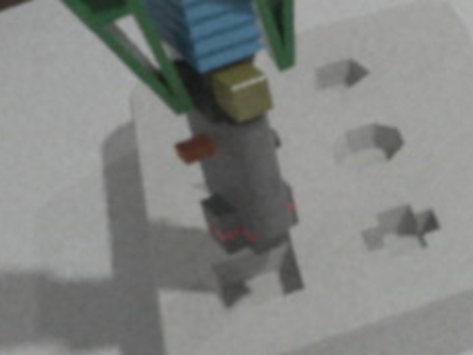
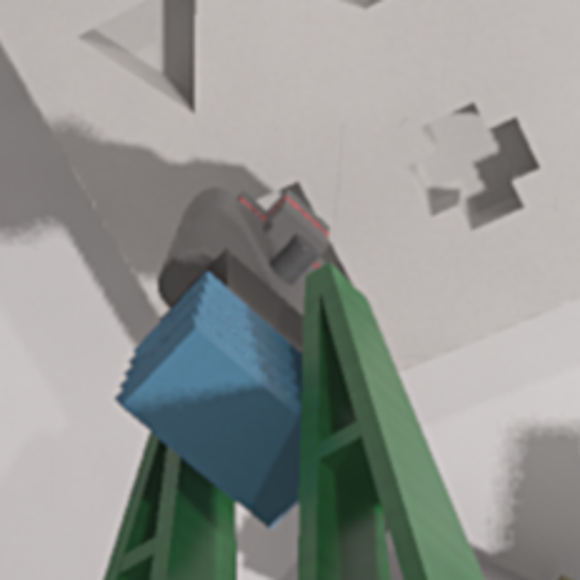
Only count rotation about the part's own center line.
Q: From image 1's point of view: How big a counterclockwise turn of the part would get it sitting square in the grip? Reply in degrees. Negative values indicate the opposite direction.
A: -11
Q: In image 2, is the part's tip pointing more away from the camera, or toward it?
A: Away
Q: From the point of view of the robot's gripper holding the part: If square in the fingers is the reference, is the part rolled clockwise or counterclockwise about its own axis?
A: Counterclockwise
